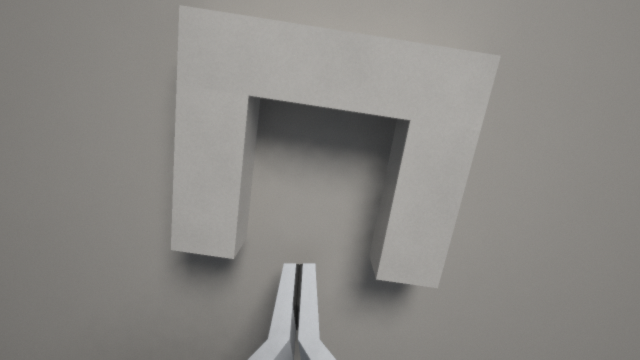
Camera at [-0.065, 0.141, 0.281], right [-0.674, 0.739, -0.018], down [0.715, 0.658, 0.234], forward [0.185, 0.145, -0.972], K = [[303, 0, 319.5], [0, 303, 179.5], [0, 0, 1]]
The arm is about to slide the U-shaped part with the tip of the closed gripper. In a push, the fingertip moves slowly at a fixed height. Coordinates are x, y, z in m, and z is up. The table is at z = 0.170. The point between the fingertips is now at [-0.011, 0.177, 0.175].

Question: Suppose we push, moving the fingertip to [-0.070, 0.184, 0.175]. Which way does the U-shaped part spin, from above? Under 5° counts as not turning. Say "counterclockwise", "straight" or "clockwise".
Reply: counterclockwise

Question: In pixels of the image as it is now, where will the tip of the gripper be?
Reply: [424, 179]

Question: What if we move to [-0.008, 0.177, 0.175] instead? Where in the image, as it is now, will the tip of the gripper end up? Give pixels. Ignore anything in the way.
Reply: [296, 281]

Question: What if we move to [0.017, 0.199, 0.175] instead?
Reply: [294, 352]
